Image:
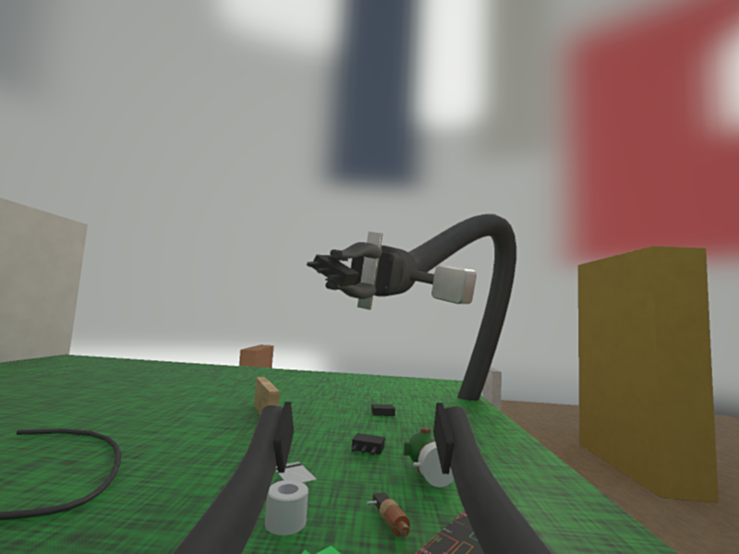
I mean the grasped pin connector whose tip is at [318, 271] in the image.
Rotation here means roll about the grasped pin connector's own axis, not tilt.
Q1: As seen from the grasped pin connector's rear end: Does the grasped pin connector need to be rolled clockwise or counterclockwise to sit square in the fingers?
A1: clockwise
